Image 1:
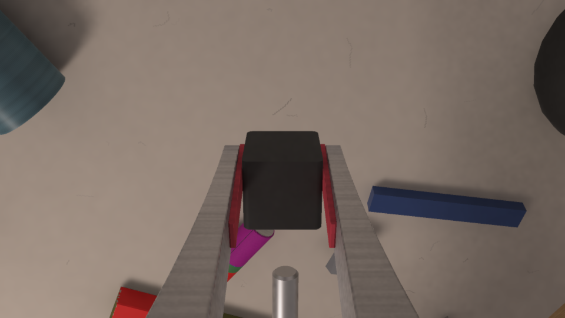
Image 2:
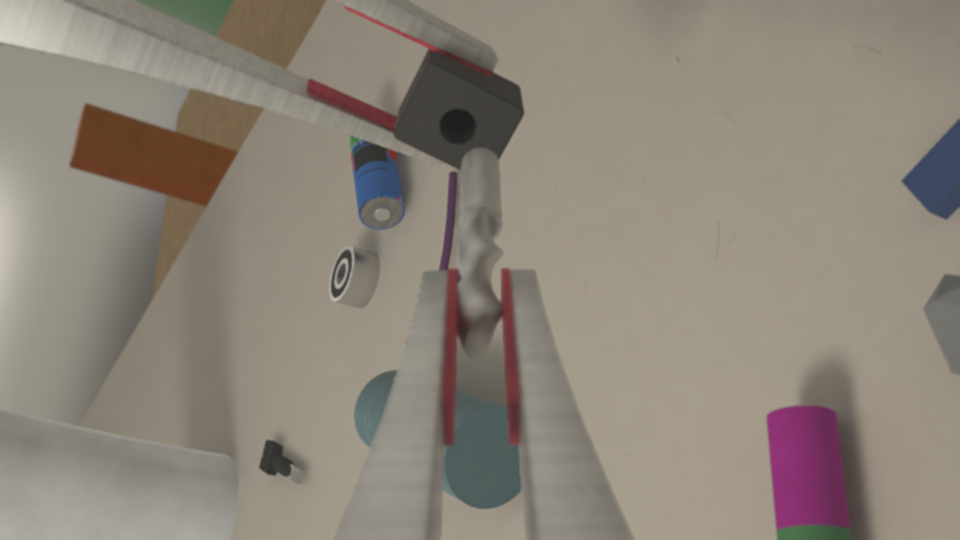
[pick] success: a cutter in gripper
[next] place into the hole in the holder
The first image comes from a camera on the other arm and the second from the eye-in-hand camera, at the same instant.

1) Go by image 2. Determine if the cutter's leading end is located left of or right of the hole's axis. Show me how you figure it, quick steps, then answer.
Leading end at (480,164), hole at (457,126)
Gap along the axis ≈ 23.5 mm
Pushed straight in, it lands at (479,130)
Its miss has a component of 21.9 px right
Scale that way ≈ 4.21 px/mm
Offset = 21.9 / 4.21 = 5.2 mm
Answer: Right

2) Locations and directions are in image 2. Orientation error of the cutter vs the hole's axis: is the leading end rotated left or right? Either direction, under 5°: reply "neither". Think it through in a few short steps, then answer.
Leading end at (480,164)
50 mm back along its center line: (480,267)
If it were straight, that would be at (482,267)
The difference has a component of 2.3 px left
At about 5.92 px/mm, that's 2.3 / 5.92 = 0.4 mm
Its rear end leans asin(0.4 / 50) = 0° that way
Answer: neither
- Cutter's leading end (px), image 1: (285,271)
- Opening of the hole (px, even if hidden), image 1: (280,209)
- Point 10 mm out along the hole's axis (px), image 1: (280,240)
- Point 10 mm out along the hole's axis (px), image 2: (457,140)
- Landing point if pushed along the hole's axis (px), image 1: (285,202)
